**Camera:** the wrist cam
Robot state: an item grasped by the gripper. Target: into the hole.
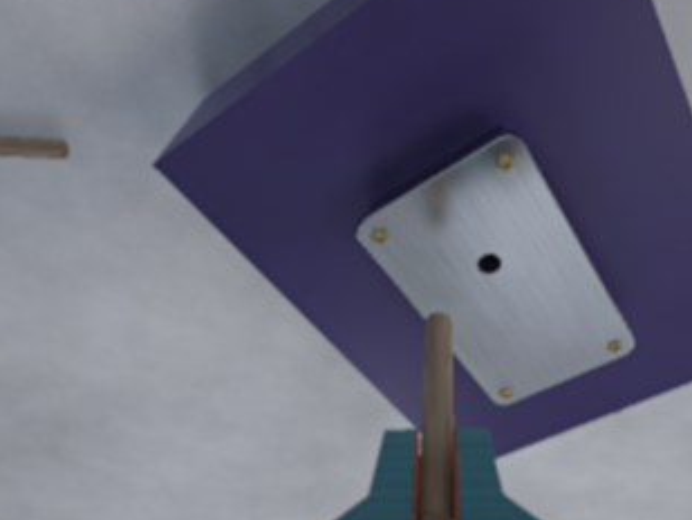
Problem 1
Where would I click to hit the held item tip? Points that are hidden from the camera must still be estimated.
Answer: (438, 321)

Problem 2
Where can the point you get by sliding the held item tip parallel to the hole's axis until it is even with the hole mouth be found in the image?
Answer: (438, 263)

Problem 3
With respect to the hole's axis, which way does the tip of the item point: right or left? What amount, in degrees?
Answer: Right, 1°

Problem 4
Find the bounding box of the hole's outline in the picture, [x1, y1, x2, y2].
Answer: [477, 253, 502, 274]

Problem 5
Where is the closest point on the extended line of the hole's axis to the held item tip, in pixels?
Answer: (496, 321)

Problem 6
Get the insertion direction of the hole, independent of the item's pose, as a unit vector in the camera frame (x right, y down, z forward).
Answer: [0.00, -0.67, 0.74]

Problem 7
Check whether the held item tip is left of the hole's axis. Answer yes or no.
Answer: Yes

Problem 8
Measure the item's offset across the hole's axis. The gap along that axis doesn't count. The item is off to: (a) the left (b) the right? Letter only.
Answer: a

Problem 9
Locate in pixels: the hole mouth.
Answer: (489, 263)

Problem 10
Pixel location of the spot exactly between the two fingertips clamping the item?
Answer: (436, 456)

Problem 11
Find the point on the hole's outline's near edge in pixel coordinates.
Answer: (489, 253)
